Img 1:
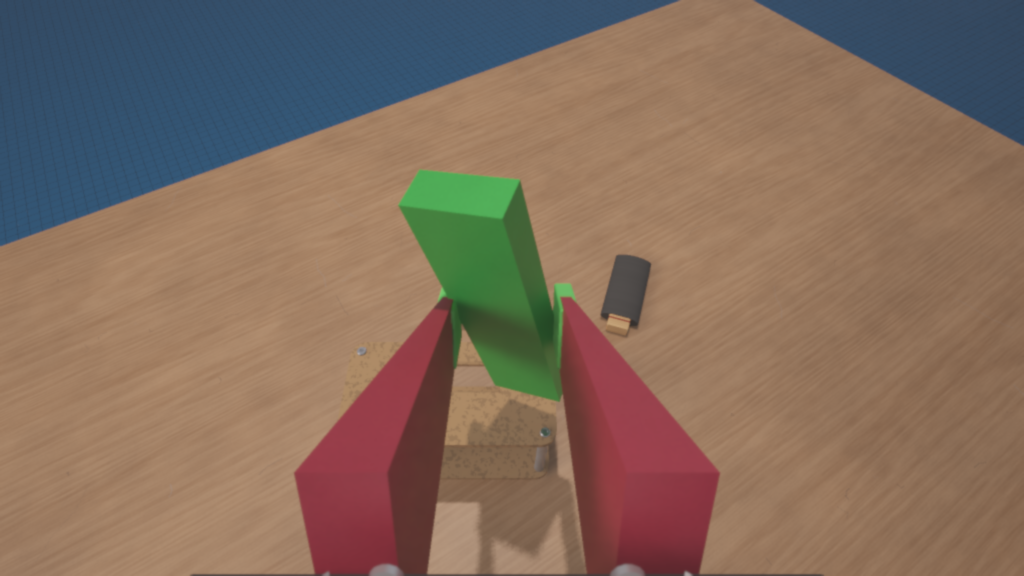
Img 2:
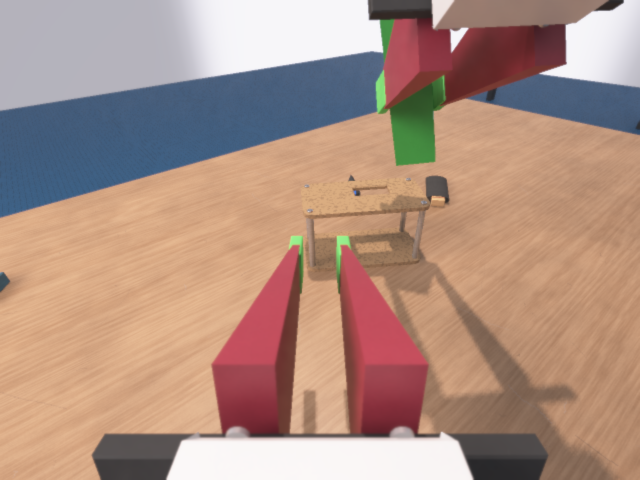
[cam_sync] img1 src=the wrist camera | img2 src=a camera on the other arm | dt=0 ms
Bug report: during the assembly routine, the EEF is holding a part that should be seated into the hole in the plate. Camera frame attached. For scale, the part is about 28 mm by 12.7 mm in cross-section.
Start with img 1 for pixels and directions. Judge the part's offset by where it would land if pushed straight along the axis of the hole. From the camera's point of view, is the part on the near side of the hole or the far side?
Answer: The near side.
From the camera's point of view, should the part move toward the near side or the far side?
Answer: Toward the far side.
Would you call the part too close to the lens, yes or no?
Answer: Yes
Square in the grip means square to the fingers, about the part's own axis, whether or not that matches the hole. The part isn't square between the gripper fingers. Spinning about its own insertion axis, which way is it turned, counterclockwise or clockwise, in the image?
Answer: clockwise
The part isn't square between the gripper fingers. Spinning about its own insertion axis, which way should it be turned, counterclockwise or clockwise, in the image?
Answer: counterclockwise
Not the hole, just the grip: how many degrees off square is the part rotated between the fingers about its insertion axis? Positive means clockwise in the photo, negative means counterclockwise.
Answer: 20°
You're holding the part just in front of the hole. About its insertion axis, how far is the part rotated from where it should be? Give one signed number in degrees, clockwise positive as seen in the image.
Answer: +20°
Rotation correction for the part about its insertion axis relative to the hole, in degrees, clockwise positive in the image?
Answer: -20
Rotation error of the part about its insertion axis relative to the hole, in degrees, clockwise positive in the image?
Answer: +20
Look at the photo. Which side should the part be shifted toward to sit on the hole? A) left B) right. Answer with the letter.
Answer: A
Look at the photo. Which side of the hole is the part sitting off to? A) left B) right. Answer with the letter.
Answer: B
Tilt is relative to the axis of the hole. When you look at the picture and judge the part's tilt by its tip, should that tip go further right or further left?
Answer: The tip should go further left.
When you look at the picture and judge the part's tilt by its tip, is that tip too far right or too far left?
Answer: The tip is too far right.
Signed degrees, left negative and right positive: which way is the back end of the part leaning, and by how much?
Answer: -12°
